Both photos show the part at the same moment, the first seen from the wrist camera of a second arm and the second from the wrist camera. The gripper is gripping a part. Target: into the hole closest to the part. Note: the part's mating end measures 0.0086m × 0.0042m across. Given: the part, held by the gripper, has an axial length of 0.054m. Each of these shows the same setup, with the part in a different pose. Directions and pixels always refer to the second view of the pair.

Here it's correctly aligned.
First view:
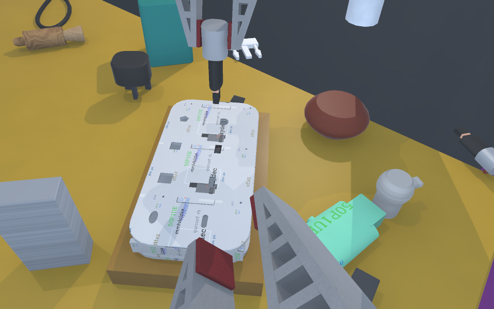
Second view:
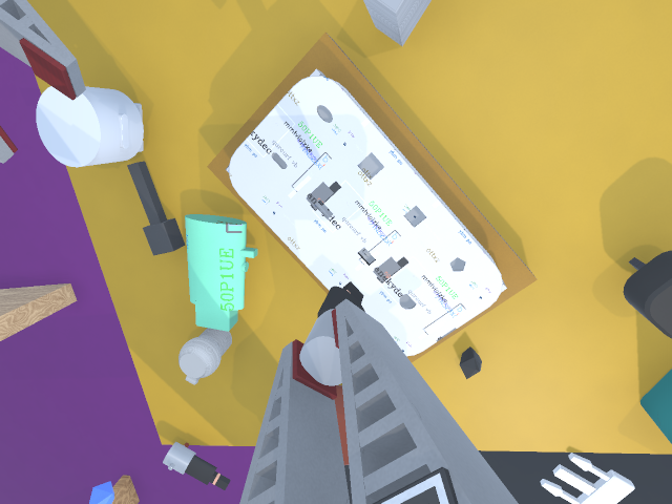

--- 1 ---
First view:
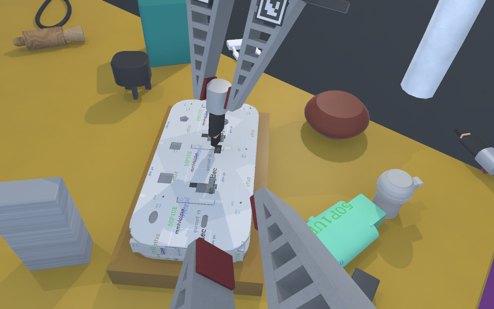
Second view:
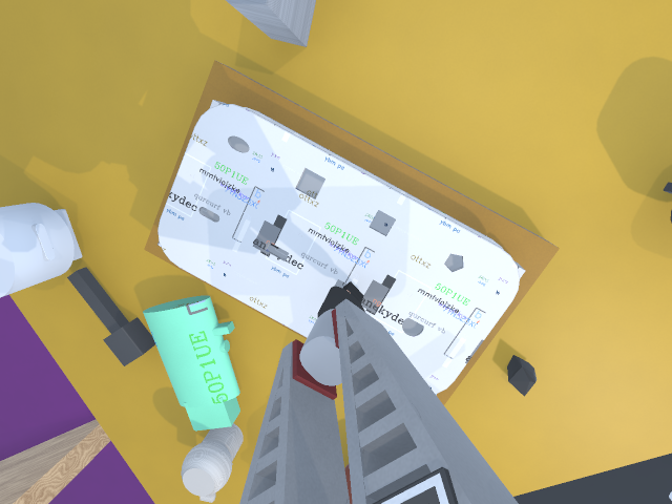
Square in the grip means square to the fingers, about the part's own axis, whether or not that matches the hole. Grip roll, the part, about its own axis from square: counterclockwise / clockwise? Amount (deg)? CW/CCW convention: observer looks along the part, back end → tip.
0.0°

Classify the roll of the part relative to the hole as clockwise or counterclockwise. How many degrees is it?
19.7° clockwise

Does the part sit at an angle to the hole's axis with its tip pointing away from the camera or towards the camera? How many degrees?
4.0° towards

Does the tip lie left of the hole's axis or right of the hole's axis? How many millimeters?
4 mm right

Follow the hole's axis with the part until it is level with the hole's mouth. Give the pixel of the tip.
(354, 288)

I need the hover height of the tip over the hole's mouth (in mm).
3
